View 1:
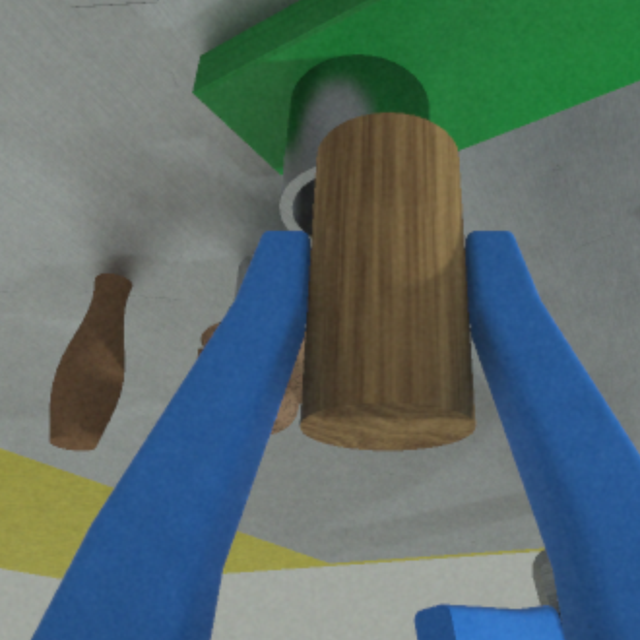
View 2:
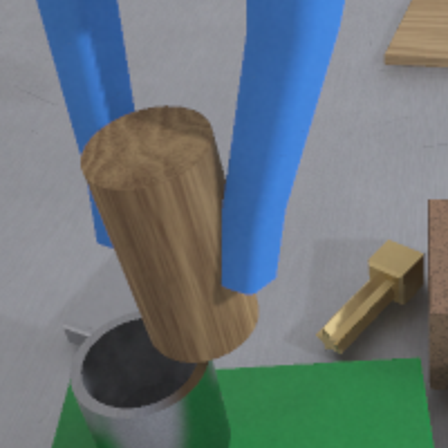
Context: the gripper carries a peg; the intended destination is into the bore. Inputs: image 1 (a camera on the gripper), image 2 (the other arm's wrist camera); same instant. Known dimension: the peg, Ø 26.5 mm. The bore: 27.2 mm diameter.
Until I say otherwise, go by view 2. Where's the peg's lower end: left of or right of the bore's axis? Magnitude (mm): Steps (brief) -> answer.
Tip at (203, 317), bore at (139, 360)
Gap along the axis ≈ 1.1 mm
Pushed straight in, it lands at (204, 320)
Its miss has a component of 73.0 px right
Scale that way ≈ 4.36 px/mm
Offset = 73.0 / 4.36 = 16.7 mm
Final answer: 16.7 mm right
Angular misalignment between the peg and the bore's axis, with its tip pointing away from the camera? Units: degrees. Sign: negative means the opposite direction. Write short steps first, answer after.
If it were straight, the peg would be seen about 46° from end-on
It's seen about 43° from end-on
Its back end leans 46 - 43 = 3° toward the camera, so its tip points away from the camera
Final answer: 3
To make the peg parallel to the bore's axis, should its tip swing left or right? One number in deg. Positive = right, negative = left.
-3
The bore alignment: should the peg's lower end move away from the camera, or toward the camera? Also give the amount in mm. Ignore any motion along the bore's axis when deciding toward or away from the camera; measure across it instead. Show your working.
View 2: tip at (203, 317), bore at (139, 360)
View 1: tip at (387, 162), bore at (357, 213)
Let g be the gap along the axis, d the offset away from view 2's camera, and s the offset to the right in view 2
s ≈ 16.8 mm
In view 2 it looks 4.5 mm out along the axis: 0.7 g + 0.71 d - 0.04 s = 4.5
In view 1 it looks -9.7 mm out along the axis: 0.79 g - 0.38 d - 0.48 s = -9.7
Solving: g = 1.0 mm, d = 6.3 mm
Final answer: 6.3 mm toward
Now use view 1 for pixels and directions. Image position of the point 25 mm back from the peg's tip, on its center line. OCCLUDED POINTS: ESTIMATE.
(387, 280)
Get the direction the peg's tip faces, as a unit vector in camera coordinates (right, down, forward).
[0.00, -0.89, 0.46]
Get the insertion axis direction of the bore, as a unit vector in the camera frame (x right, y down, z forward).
[0.00, -0.85, 0.52]
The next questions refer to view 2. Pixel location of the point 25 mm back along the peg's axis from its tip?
(177, 240)
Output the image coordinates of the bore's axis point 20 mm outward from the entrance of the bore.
(118, 297)
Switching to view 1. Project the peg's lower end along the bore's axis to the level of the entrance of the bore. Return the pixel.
(387, 158)
